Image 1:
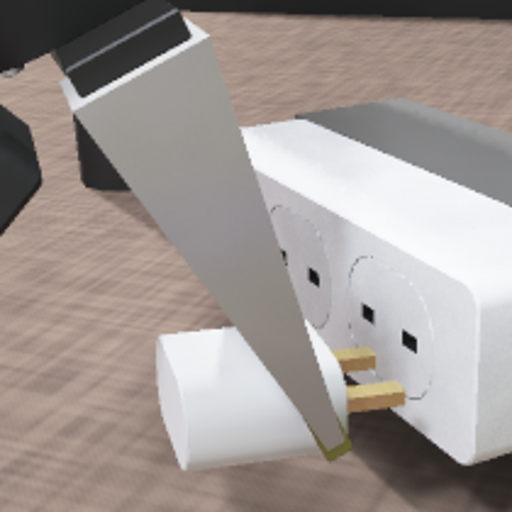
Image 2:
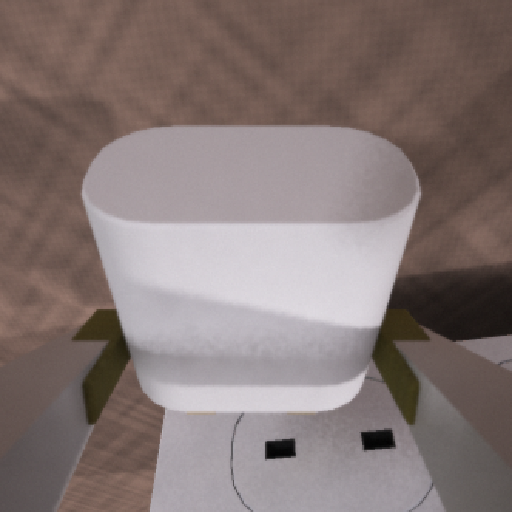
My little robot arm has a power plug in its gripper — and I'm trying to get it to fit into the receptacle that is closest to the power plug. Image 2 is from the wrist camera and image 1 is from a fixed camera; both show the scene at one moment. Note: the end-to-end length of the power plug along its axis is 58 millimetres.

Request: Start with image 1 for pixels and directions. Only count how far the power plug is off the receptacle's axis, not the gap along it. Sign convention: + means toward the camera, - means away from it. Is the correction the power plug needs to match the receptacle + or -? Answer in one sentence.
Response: The correction is -.
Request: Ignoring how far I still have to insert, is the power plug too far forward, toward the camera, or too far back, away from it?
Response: It's too far forward.
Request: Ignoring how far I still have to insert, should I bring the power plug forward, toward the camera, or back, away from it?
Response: I should bring it back.
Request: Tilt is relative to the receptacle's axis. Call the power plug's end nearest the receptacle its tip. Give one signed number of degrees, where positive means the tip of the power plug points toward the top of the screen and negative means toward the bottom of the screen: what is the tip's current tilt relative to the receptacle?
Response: -7
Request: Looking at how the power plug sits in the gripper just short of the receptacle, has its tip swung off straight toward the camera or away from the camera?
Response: Its tip has swung 9° toward the camera.
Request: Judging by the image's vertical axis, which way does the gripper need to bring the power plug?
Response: Up
